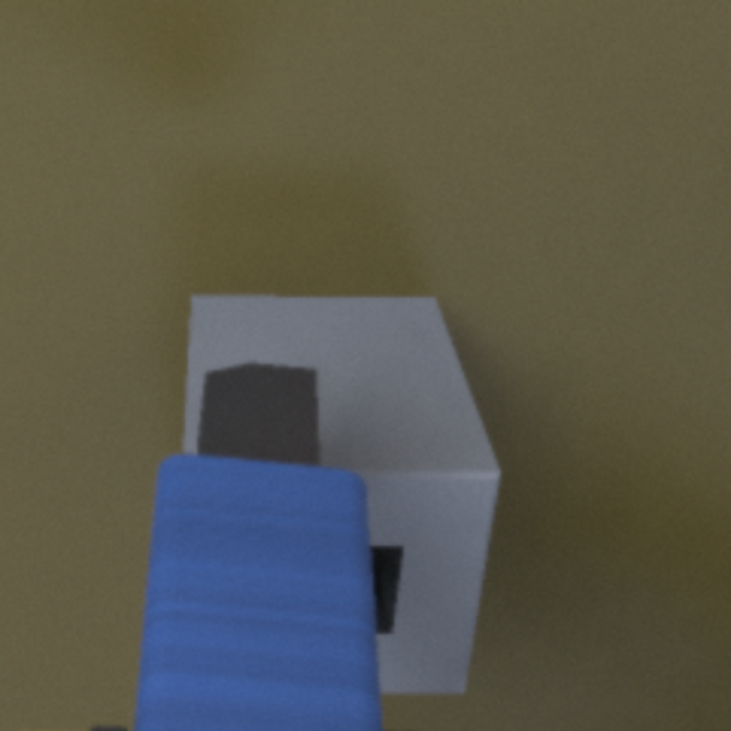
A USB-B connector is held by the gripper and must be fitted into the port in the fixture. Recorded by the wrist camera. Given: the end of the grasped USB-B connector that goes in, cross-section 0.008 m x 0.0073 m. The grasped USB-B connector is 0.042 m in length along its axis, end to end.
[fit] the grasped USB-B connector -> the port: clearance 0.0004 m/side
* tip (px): (255, 407)
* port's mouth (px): (345, 590)
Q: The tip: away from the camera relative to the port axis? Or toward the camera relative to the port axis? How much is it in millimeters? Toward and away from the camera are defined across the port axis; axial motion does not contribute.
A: toward, 21 mm
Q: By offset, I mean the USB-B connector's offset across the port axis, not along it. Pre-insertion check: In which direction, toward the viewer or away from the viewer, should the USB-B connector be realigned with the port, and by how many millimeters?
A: Away from the viewer, 21 mm
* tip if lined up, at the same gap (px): (353, 628)
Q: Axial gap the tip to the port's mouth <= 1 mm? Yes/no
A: no
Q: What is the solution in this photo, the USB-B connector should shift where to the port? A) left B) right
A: B
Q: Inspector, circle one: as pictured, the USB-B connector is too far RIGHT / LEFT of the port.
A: Left
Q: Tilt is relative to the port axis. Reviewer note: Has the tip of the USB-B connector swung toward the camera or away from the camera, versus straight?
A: The tip has swung 3° toward the camera.
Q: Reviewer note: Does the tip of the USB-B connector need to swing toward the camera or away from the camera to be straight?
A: The tip needs to swing 3° away from the camera.
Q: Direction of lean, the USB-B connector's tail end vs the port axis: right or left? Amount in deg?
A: left, 7°
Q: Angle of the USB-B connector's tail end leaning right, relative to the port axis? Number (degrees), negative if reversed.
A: -7
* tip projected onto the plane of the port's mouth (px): (249, 373)
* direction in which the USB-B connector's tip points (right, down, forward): [0.07, -0.54, 0.84]
